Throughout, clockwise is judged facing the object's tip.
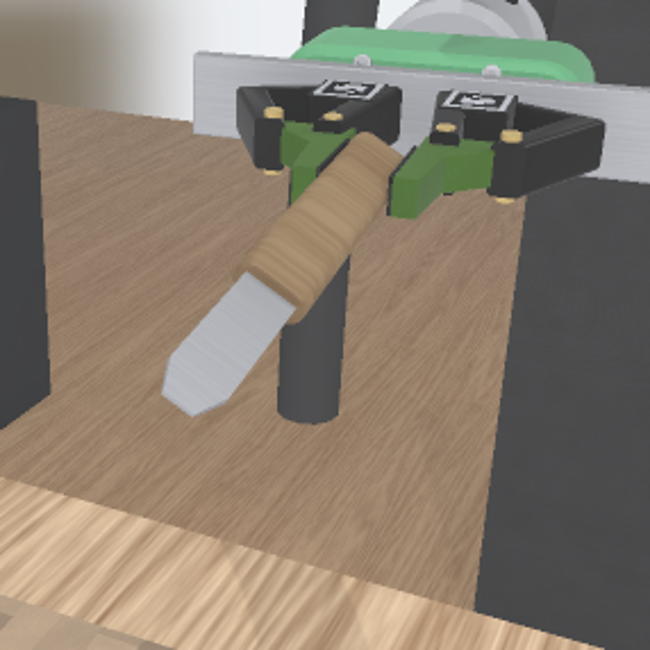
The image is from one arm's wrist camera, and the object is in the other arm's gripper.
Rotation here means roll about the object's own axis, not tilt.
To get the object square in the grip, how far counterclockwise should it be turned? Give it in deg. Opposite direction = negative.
31
